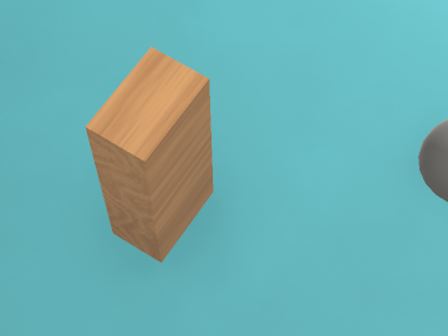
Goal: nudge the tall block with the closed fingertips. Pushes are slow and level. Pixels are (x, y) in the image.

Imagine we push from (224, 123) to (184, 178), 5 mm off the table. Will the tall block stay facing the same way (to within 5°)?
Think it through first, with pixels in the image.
In the image, it goes mostly down.
The center of mass is at (156, 163). Projected to the push's height, it's at (163, 208).
The push's line passes through the center of mass.
Pushing down, through the center of mass, slides it with almost no turn.
Answer: Yes.
